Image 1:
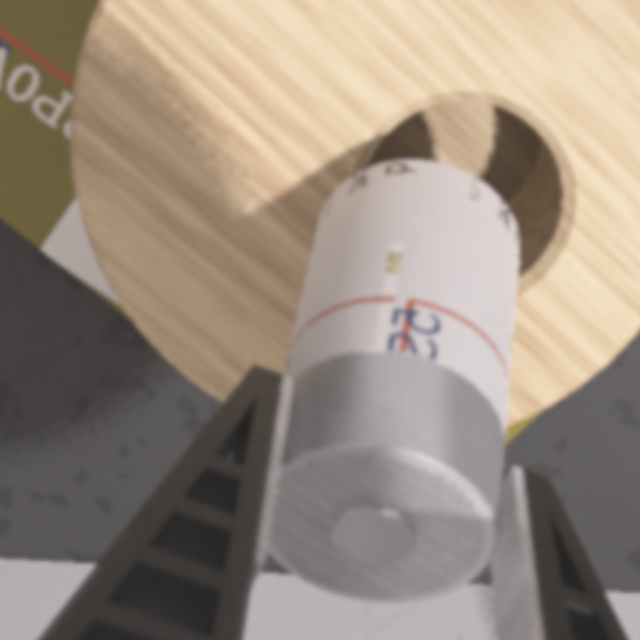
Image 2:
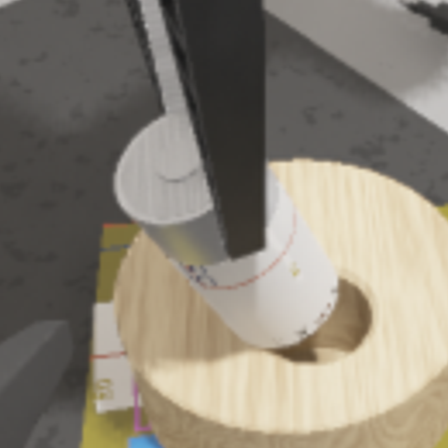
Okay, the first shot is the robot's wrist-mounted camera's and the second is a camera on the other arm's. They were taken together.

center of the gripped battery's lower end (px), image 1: (418, 243)
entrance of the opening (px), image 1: (462, 206)
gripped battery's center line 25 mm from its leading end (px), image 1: (402, 348)
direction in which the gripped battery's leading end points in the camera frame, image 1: [0.11, -0.75, 0.65]
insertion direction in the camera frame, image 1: [-0.01, -0.52, 0.86]
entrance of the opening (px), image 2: (313, 312)
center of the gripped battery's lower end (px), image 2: (282, 295)
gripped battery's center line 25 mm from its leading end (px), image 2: (245, 248)
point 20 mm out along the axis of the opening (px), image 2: (309, 265)
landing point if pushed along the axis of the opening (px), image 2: (283, 307)
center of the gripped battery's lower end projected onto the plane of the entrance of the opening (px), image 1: (417, 232)

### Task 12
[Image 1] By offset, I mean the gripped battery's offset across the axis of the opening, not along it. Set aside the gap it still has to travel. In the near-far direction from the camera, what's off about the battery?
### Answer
It's too far from the camera.

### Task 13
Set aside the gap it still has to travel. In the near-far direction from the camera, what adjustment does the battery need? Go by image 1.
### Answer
Move it nearer the camera.

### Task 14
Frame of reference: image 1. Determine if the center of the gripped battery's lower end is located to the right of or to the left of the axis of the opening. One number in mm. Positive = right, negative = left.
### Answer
-7.7

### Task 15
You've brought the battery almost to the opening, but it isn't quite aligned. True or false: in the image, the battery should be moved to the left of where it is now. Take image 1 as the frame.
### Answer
False

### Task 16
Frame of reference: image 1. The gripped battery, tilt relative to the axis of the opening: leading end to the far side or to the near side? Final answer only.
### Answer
near side

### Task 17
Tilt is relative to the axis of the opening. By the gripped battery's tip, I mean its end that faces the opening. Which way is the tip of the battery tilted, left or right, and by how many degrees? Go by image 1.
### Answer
Right, 9 degrees

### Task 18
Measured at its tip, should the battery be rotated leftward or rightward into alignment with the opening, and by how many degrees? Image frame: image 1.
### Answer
Leftward, 9°
